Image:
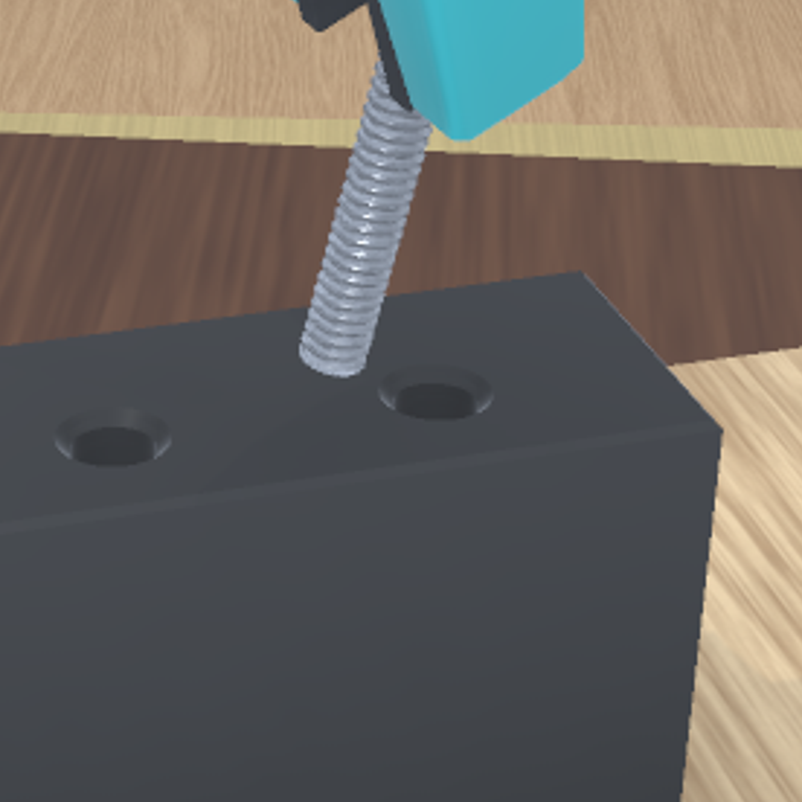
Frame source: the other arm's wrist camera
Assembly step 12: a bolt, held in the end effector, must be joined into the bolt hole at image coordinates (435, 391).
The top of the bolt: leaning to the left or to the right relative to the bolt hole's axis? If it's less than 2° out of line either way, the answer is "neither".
Right

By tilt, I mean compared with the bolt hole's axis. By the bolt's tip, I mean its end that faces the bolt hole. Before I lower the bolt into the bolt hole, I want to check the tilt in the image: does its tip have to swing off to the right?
Yes

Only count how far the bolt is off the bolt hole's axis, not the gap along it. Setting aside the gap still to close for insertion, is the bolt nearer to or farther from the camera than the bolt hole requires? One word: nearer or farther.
nearer

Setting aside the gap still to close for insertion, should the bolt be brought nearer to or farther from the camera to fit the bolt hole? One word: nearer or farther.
farther

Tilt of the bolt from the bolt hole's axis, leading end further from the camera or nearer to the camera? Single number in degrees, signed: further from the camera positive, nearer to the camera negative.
1
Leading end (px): (330, 359)
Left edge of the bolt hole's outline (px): (392, 389)
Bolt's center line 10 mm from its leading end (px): (364, 237)
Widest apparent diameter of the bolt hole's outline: 87 px
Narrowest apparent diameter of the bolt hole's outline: 42 px
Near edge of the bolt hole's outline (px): (435, 412)
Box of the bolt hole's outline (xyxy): [392, 371, 479, 412]
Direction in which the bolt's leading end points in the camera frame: [-0.19, 0.83, 0.53]
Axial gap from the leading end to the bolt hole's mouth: 5.2 mm
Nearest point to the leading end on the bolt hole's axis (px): (439, 329)
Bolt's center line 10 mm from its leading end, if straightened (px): (335, 232)
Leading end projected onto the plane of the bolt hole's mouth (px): (328, 422)
